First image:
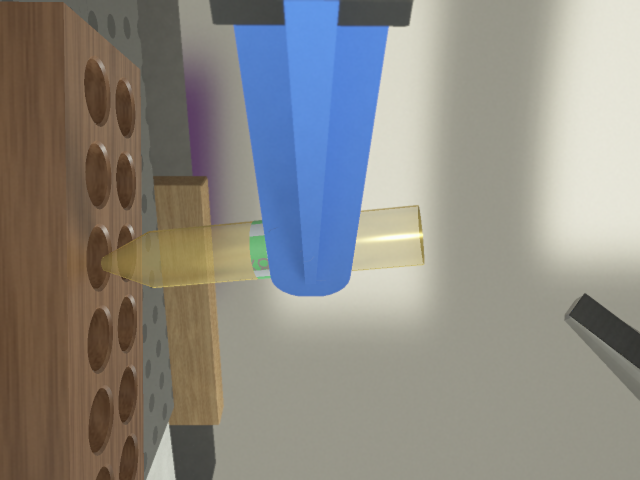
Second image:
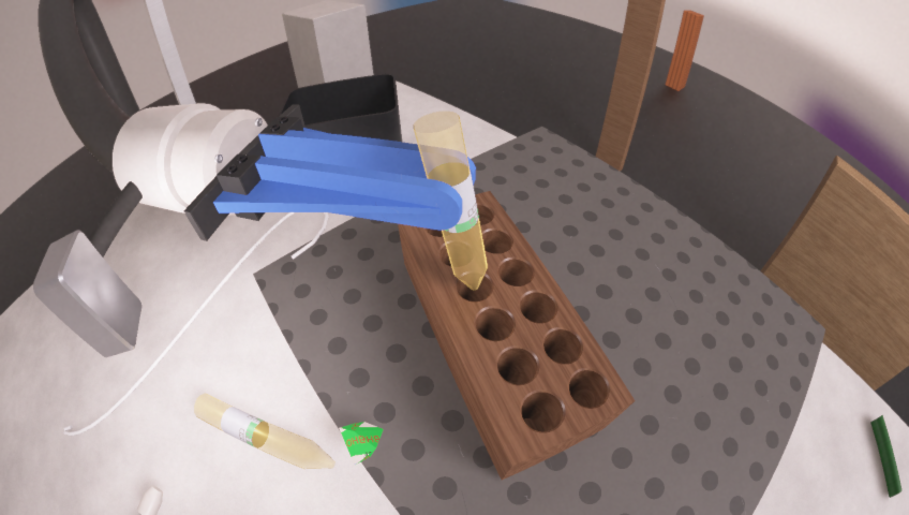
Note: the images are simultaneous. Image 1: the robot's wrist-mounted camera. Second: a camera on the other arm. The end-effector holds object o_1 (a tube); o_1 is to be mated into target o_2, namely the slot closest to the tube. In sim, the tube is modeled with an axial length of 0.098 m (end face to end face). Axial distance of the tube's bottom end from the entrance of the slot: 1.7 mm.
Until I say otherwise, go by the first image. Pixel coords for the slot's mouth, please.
[100, 257]
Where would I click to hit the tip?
[104, 263]
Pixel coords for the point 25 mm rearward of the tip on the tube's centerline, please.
[180, 256]
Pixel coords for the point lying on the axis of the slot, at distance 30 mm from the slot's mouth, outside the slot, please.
[195, 257]
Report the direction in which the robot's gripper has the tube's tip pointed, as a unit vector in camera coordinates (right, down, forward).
[-0.99, 0.09, 0.12]
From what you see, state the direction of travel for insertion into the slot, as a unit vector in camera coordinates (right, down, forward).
[-1.00, 0.00, -0.02]
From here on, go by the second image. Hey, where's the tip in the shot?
[474, 286]
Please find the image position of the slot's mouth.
[474, 285]
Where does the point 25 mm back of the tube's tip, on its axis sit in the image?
[467, 255]
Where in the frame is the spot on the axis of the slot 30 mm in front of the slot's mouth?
[475, 249]
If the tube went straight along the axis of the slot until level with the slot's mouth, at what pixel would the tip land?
[474, 288]
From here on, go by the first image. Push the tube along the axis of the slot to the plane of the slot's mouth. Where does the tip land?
[99, 263]
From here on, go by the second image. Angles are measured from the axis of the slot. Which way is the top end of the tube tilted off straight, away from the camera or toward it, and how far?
Away from the camera, 2 degrees
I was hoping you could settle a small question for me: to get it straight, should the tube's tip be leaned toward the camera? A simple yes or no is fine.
No
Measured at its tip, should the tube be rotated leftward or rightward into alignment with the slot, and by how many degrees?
Leftward, 10°
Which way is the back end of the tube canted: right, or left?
It's canted left.
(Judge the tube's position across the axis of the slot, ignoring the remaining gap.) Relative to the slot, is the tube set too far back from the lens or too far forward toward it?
Too far forward toward the lens, 2.1 mm.
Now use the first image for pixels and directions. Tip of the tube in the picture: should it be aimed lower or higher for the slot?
higher
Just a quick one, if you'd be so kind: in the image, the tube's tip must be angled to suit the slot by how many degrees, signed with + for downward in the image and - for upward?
-5°
